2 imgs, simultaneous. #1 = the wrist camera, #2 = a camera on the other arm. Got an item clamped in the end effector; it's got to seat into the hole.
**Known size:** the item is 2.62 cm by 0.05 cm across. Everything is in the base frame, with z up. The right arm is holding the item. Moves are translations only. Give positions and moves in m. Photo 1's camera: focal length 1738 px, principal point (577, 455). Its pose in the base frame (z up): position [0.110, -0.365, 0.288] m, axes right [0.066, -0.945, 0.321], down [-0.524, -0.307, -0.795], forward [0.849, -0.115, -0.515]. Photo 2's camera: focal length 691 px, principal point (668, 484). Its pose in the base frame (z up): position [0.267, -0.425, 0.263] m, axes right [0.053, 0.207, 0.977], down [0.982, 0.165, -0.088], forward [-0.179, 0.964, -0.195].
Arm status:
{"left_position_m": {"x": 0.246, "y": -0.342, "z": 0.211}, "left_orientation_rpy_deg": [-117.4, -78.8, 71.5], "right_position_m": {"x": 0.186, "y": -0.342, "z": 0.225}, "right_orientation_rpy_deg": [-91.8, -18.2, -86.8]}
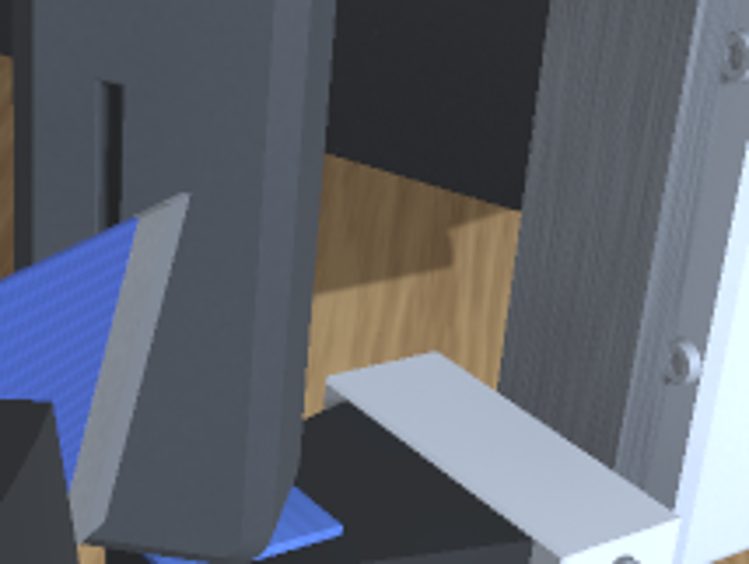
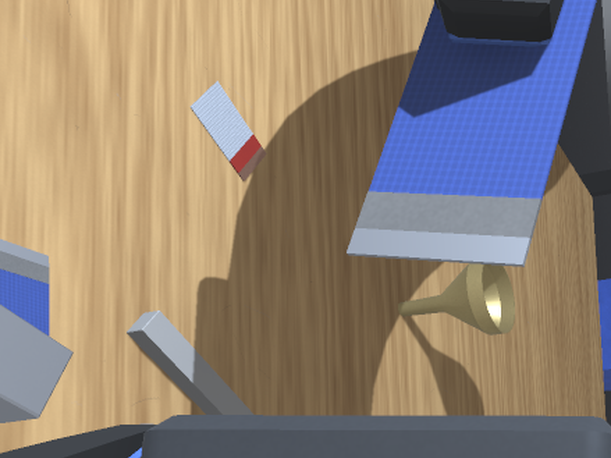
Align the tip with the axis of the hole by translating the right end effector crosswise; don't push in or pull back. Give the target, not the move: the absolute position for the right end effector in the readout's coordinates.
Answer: {"x": 0.186, "y": -0.333, "z": 0.223}

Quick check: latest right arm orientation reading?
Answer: [-91.8, -18.2, -86.8]

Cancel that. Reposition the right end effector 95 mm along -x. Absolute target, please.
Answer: {"x": 0.091, "y": -0.342, "z": 0.225}
